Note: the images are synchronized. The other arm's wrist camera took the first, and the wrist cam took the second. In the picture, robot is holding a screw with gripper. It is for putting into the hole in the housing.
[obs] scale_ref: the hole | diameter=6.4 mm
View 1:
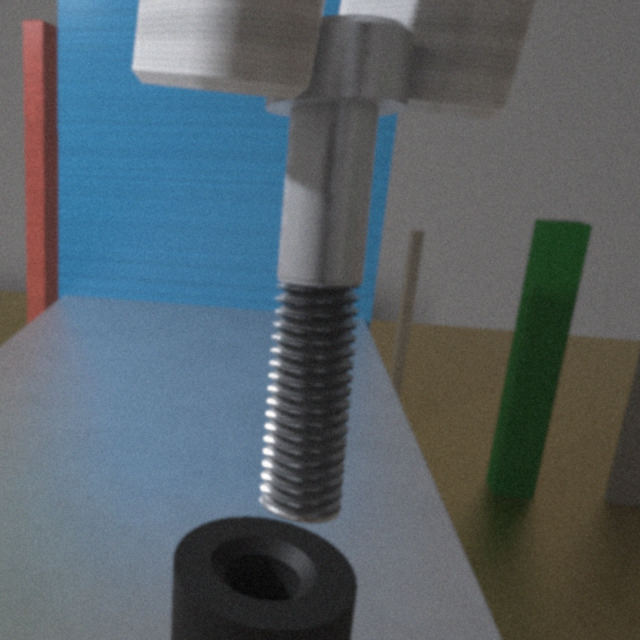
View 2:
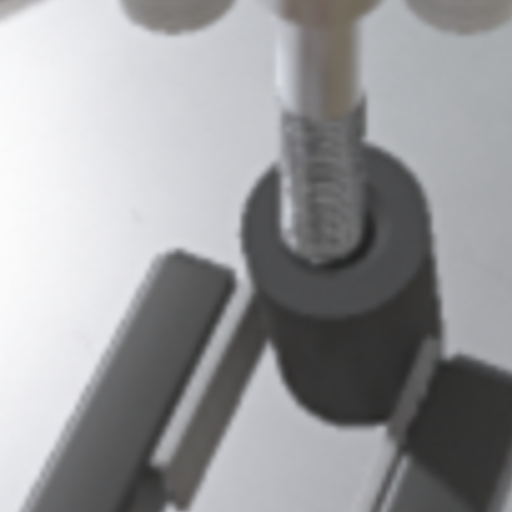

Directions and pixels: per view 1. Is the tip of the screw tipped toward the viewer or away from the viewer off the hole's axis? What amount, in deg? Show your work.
If it were straight, the screw would be seen about 59° from end-on
It's seen about 68° from end-on
Its back end leans 68 - 59 = 9° away from the viewer, so its tip points toward the viewer
Answer: 9° toward
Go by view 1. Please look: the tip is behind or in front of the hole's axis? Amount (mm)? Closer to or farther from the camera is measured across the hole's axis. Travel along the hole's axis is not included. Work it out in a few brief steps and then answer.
View 1: tip at [299, 507], hole at [262, 566]
View 2: tip at [322, 227], hole at [335, 225]
Let g be the gap along the axis, d the offset away from view 1's camera, and s the offset to the right in view 1
s ≈ 2.4 mm
In view 1 it looks 4.6 mm out along the axis: 0.82 g + 0.58 d - 0.01 s = 4.6
In view 2 it looks -0.9 mm across the axis (right is positive): 0.78 d + 0.62 s = -0.9
Solving: g = 7.8 mm, d = -3.1 mm
Answer: 3.1 mm in front
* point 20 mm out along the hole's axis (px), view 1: [279, 337]
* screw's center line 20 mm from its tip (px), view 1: [322, 239]
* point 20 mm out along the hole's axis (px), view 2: [307, 94]
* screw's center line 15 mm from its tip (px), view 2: [321, 103]
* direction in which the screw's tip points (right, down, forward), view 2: [-0.03, 0.68, 0.73]
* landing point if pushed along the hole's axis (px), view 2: [333, 273]
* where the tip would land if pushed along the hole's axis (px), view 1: [291, 595]
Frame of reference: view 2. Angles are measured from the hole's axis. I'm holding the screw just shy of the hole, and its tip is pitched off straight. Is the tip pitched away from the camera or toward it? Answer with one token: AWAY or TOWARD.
TOWARD
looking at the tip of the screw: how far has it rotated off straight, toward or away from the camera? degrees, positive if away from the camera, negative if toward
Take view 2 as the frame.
-5°
